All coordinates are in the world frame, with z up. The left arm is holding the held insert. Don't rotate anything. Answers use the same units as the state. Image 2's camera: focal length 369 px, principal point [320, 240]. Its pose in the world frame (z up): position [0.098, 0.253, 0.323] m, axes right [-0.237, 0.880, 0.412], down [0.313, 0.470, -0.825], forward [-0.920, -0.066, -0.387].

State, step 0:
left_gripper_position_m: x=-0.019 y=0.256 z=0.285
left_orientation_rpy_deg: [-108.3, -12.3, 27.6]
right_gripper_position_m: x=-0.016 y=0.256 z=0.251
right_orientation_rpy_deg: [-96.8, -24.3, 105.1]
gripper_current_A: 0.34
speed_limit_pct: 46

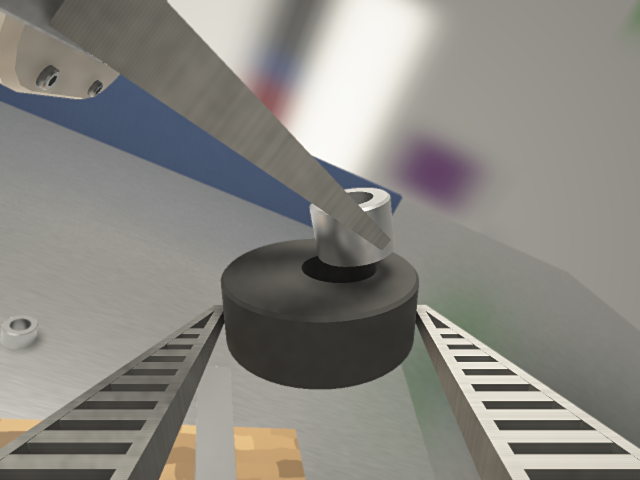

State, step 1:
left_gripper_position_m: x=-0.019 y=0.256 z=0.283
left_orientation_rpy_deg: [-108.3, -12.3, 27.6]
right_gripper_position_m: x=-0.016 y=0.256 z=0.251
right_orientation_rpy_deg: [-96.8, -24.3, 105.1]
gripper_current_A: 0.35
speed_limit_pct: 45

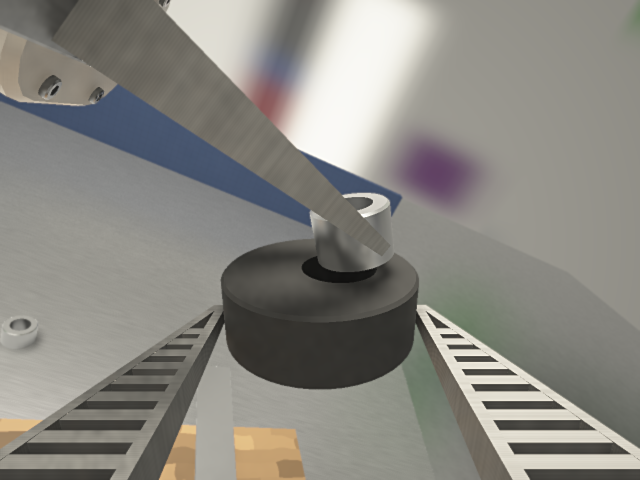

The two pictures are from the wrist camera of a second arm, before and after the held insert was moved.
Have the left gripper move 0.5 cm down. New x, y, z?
x=-0.019 y=0.256 z=0.278
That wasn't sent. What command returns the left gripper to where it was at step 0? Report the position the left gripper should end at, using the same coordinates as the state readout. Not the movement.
x=-0.019 y=0.256 z=0.285
